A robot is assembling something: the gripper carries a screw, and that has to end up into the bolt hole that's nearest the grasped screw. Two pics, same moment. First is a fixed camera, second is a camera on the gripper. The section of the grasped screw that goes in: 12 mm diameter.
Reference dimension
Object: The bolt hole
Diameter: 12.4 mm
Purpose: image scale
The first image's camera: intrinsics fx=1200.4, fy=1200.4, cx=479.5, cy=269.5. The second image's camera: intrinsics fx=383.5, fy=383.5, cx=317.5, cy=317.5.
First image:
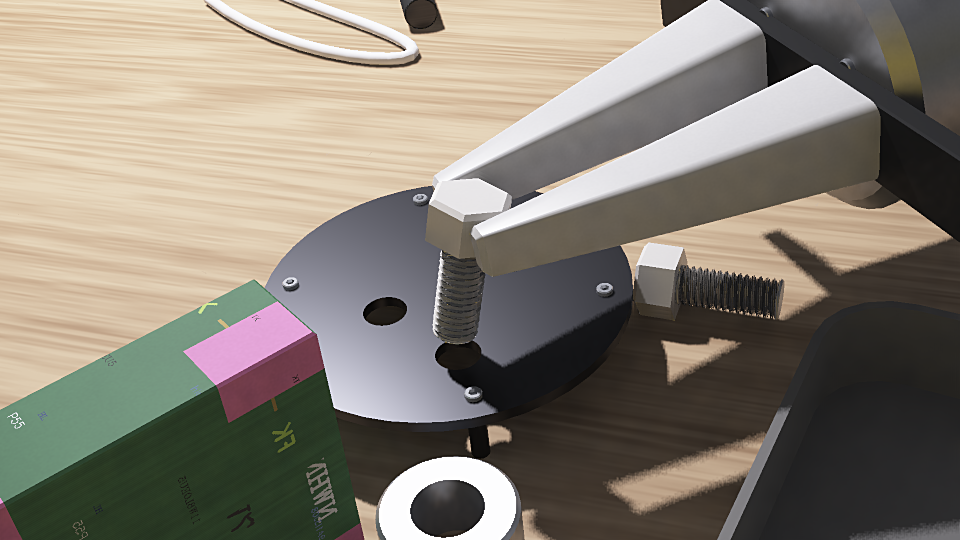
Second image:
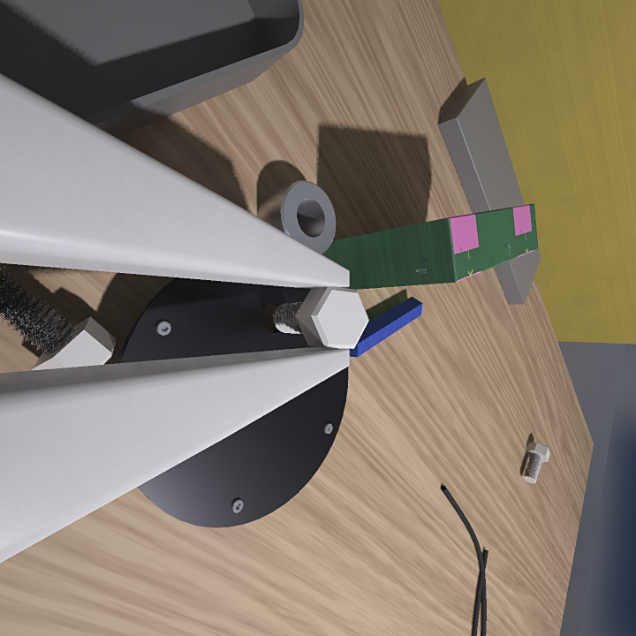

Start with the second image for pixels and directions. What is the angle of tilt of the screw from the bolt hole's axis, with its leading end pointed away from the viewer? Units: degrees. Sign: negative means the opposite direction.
13
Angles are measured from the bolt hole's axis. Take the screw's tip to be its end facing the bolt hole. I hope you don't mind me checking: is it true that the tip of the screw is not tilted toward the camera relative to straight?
Yes
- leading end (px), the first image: (454, 331)
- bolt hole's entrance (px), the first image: (458, 353)
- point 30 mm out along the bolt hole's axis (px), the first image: (445, 263)
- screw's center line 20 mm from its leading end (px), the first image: (462, 267)
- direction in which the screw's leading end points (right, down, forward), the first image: [-0.11, 0.84, 0.54]
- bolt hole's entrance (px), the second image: (274, 318)
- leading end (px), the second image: (286, 318)
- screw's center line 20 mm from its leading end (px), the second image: (310, 318)
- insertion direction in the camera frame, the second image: [-0.68, 0.00, 0.73]
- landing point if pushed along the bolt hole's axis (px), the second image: (274, 318)
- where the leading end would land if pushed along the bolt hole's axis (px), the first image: (457, 353)
